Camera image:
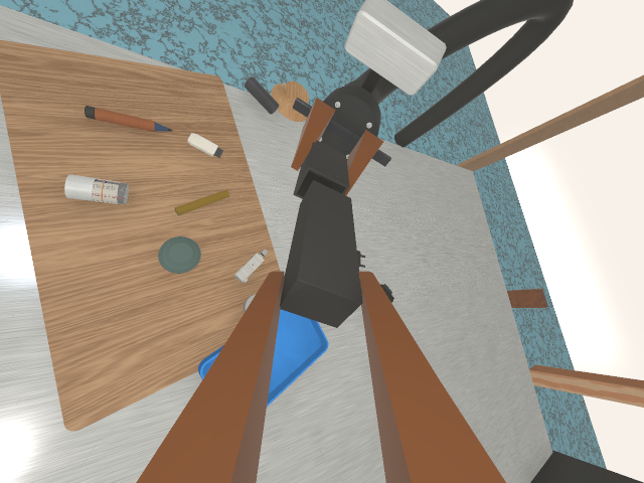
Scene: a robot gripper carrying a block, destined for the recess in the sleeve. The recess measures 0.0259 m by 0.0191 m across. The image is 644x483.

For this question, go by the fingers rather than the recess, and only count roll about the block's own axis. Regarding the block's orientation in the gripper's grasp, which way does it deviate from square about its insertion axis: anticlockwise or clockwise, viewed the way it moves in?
Clockwise
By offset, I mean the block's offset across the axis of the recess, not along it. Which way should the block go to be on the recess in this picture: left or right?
left
